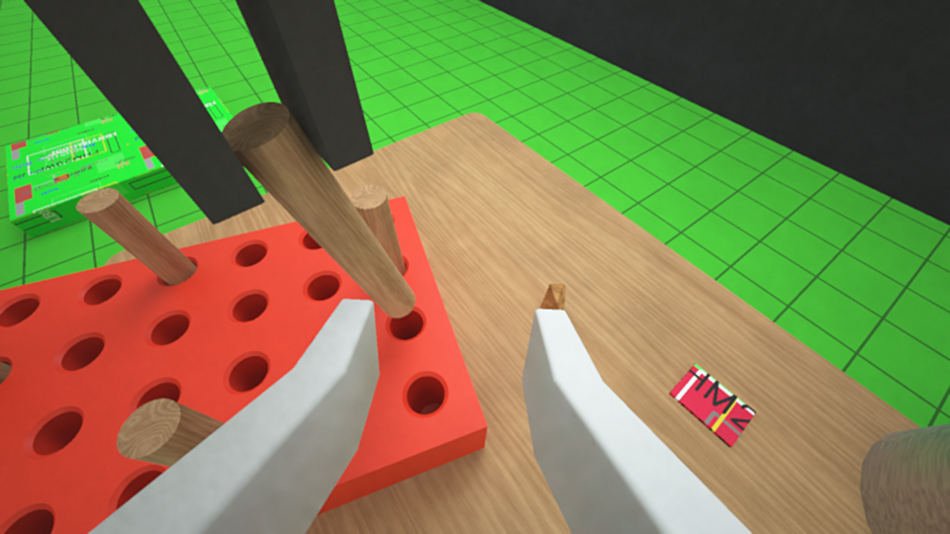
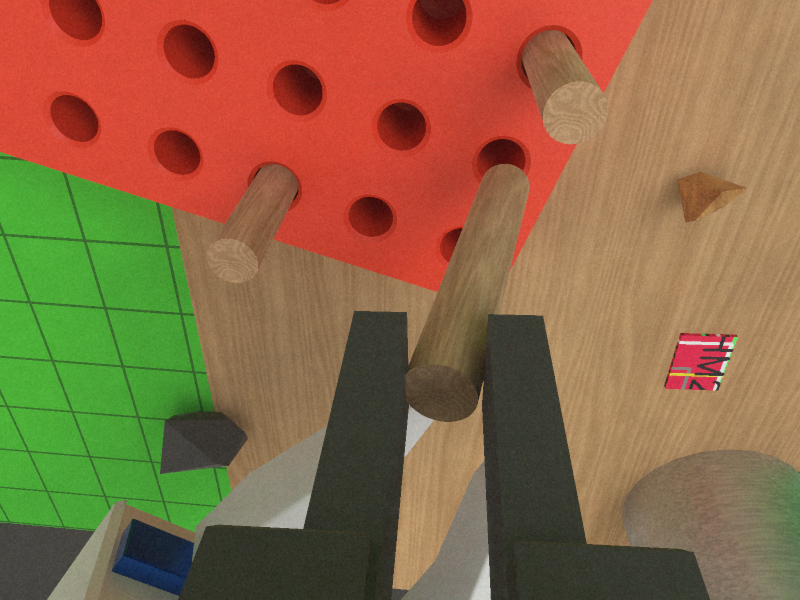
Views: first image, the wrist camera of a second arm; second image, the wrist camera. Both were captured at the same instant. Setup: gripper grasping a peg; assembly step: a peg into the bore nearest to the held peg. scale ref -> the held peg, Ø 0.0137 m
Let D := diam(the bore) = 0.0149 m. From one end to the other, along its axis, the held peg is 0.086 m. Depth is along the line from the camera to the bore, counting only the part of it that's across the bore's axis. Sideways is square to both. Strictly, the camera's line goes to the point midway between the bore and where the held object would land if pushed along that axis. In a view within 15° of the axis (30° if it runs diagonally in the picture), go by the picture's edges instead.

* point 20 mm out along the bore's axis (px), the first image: [398, 298]
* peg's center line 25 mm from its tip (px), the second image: [491, 228]
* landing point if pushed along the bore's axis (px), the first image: [405, 322]
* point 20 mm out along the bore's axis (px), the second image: [505, 192]
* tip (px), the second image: [505, 186]
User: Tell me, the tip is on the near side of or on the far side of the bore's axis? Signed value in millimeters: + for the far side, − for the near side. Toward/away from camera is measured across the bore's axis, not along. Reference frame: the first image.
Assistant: +0.4
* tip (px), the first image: [399, 302]
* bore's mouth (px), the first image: [405, 322]
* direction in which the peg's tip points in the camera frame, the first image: [0.14, 0.48, 0.86]
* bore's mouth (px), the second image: [501, 164]
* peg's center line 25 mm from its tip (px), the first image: [375, 272]
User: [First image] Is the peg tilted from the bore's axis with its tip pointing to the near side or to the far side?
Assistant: far side
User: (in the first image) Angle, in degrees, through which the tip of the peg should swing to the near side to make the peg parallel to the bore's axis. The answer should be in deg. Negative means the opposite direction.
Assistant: +4
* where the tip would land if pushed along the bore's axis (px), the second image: [501, 162]
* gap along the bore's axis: 17.1 mm
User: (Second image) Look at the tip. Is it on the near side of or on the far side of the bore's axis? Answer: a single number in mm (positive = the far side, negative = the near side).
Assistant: -0.4
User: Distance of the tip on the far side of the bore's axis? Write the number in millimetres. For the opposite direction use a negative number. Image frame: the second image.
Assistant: -0.4
